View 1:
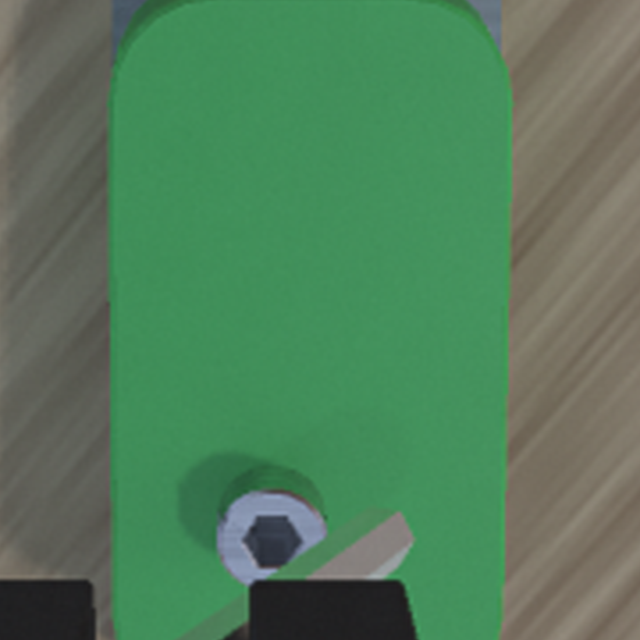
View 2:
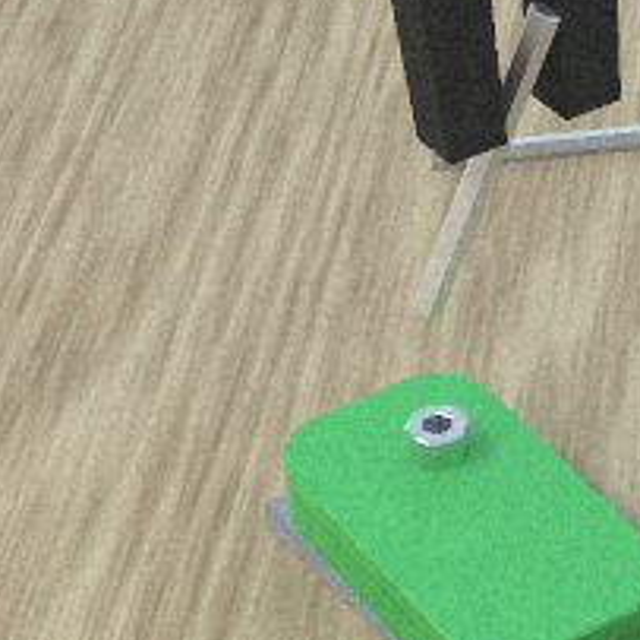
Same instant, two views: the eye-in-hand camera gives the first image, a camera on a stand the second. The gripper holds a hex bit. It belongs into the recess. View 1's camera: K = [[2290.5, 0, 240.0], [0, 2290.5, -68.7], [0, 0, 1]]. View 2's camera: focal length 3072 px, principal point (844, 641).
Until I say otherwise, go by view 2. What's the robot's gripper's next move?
Swing the hex bit's rear end 23 degrees to the left, pivoting on its tip. Move the hex bit 18.1 mm away from the viewer. Then guide it straight in.
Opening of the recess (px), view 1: (272, 542)
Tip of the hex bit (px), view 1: (385, 535)
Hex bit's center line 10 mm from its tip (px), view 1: (342, 567)
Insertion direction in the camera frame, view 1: [0.00, -0.15, 0.99]
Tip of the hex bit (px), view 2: (426, 309)
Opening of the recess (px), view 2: (437, 423)
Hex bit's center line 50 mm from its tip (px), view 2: (540, 23)
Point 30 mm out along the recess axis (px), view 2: (420, 269)
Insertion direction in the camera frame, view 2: [0.00, 0.74, 0.68]
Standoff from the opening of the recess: 35.6 mm
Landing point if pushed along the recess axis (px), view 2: (446, 494)
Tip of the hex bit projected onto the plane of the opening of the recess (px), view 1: (360, 373)
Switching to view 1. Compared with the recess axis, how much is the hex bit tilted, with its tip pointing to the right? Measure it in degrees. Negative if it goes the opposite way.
20
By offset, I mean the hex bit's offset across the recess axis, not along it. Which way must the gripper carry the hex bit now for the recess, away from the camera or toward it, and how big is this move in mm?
Away from the camera, 15.5 mm.
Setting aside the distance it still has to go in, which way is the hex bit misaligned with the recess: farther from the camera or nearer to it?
Nearer
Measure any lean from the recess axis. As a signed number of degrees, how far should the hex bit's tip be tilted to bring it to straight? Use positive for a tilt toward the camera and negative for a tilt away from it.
+12°
